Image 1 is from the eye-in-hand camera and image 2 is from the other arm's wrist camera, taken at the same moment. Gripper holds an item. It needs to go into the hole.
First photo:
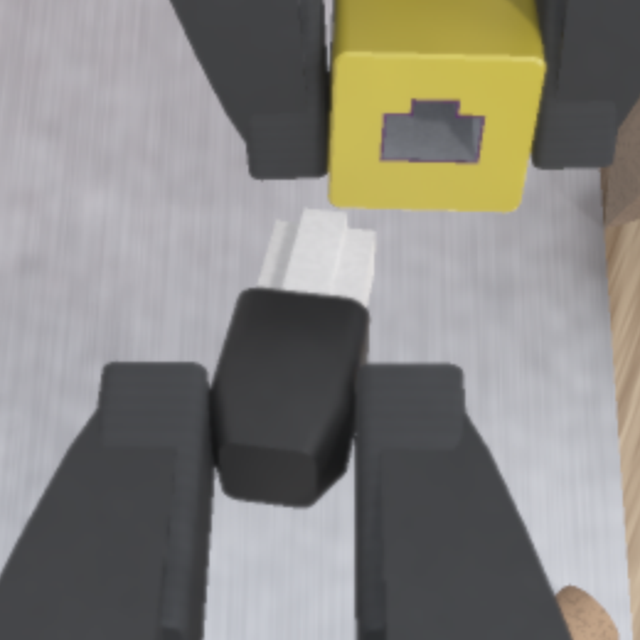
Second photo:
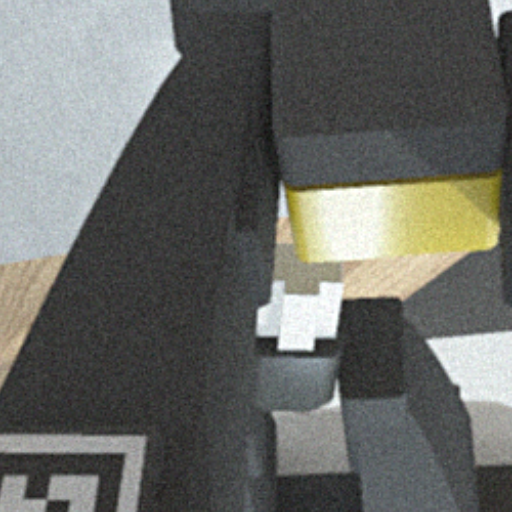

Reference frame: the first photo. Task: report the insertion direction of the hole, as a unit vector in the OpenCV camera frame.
[0.02, -0.78, 0.63]
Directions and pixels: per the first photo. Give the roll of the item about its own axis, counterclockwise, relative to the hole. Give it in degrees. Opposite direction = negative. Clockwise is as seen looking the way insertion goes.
+2
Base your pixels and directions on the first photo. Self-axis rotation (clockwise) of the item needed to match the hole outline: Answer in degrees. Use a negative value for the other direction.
+2
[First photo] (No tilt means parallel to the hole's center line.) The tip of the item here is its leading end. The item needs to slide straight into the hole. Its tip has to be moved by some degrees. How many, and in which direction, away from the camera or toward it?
5 degrees, toward the camera.
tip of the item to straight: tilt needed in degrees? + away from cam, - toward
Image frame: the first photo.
-5°
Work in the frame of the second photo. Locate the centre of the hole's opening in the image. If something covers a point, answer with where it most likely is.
[390, 175]
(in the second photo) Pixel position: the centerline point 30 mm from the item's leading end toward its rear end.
[289, 368]
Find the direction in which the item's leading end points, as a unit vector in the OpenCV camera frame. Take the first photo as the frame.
[0.17, -0.72, 0.67]
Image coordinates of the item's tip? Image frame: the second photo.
[302, 261]
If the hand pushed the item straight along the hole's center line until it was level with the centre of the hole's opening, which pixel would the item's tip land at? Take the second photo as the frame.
[289, 182]
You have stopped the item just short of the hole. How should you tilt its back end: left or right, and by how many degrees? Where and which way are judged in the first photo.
Right, 9°
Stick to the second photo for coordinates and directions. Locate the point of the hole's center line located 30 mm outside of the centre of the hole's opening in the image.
[396, 288]
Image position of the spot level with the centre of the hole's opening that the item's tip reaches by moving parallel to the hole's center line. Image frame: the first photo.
[327, 135]
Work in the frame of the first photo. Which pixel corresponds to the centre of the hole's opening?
[431, 138]
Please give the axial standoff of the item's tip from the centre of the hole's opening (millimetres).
20.1 mm
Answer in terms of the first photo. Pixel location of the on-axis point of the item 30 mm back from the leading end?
[279, 430]
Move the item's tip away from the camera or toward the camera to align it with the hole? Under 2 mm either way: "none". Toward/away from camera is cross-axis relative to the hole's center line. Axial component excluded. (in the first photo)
none
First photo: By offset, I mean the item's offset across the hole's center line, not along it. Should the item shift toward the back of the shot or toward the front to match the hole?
Toward the back
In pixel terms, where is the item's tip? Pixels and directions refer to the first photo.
[325, 246]
